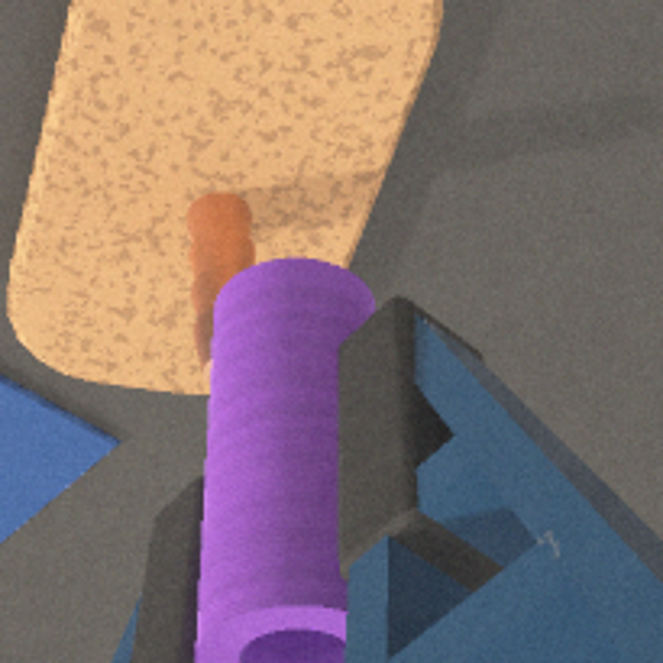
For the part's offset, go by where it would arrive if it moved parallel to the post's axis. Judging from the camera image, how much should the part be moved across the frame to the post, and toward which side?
5.4 mm toward the left
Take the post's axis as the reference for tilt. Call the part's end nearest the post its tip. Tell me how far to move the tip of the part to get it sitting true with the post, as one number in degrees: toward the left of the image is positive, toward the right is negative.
6°
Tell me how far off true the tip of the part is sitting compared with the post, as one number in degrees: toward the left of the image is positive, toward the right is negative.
-6°
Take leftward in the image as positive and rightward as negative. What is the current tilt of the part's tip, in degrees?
-6°
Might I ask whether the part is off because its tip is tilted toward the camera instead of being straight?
Yes
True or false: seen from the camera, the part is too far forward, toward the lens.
True
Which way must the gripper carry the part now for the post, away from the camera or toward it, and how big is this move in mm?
Away from the camera, 14.3 mm.
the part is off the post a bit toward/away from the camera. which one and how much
toward, 14.3 mm
